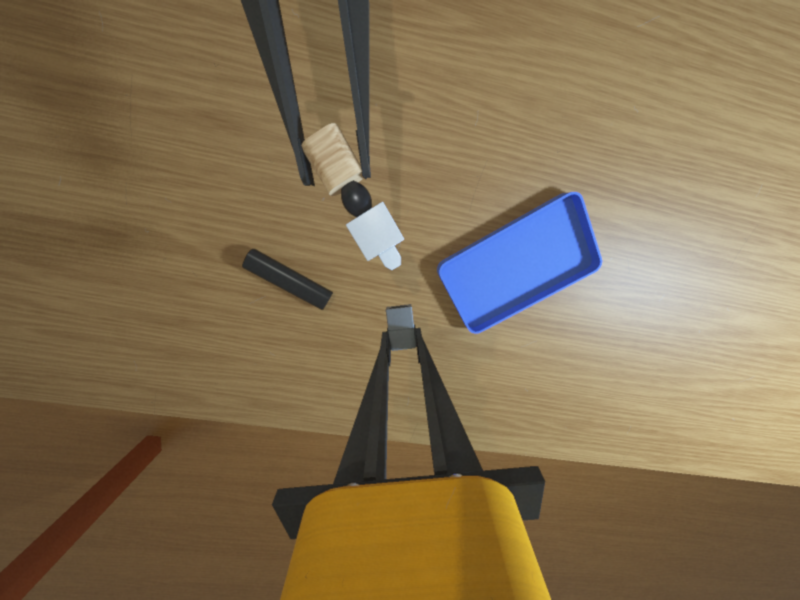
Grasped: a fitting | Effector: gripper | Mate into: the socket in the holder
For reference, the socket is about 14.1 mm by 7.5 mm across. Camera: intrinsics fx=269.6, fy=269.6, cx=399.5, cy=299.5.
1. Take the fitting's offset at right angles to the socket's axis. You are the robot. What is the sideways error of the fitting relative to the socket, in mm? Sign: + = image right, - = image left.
+2 mm
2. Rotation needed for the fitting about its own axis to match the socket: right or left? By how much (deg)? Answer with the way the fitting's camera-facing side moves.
0 degrees
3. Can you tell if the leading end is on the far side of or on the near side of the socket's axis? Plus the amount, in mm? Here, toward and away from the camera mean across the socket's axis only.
Unclear from this view: somewhere between 13 mm to the near side and 3 mm to the far side. A closer look or another angle would help.
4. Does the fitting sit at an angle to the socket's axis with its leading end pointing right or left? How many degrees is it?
24 degrees right
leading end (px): (396, 267)
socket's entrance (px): (398, 306)
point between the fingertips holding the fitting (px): (337, 181)
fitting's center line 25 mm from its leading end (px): (377, 235)
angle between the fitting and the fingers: 24 degrees
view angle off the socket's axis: 79 degrees
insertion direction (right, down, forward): [0.12, 0.98, 0.16]
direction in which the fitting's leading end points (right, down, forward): [0.51, 0.85, 0.16]
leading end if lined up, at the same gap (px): (393, 267)
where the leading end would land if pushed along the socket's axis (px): (401, 306)
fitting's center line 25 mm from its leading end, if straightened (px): (391, 230)
